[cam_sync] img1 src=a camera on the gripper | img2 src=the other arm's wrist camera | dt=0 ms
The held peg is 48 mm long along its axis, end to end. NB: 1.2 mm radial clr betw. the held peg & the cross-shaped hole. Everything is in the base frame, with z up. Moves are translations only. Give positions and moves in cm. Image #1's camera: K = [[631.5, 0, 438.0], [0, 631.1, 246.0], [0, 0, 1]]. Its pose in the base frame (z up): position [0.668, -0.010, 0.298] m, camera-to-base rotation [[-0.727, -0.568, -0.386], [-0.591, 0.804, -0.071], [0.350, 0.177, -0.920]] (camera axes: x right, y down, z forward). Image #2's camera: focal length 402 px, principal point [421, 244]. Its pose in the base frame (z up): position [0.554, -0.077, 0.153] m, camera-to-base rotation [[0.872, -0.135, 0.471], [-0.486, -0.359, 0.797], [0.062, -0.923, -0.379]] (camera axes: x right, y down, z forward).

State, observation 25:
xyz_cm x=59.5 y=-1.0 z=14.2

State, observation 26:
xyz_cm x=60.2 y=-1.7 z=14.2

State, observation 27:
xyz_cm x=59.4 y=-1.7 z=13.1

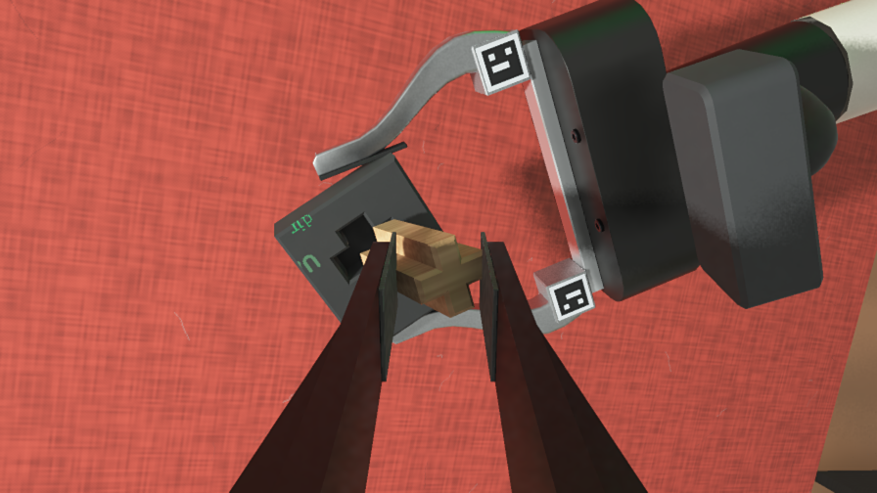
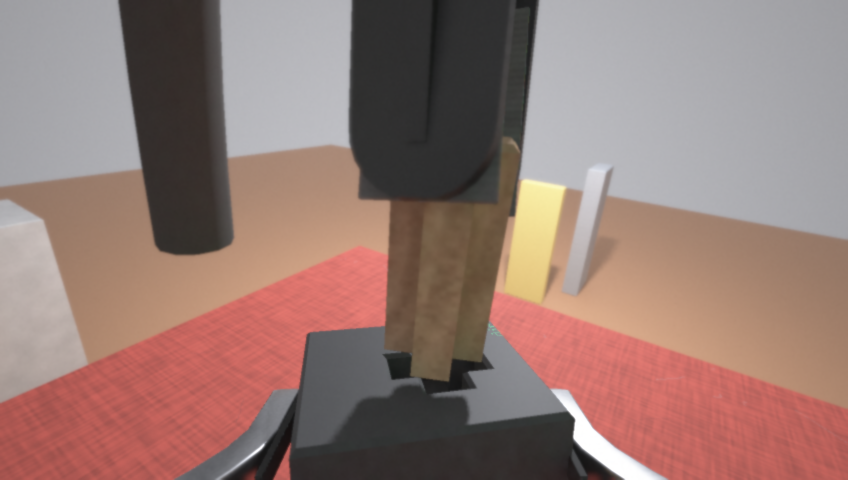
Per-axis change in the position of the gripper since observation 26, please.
x=-0.8 y=0.0 z=-1.1
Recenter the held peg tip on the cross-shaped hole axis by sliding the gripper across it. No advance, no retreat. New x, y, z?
x=59.8 y=-1.2 z=13.0
